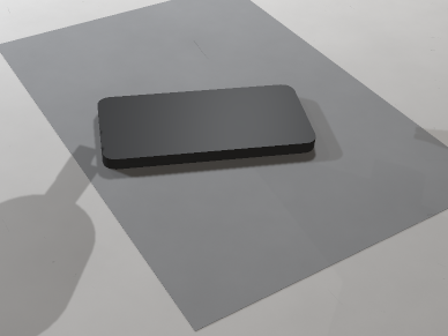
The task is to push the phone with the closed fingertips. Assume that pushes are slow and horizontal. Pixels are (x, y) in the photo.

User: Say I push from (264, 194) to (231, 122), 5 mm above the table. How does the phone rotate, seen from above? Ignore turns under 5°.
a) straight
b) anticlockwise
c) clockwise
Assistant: b
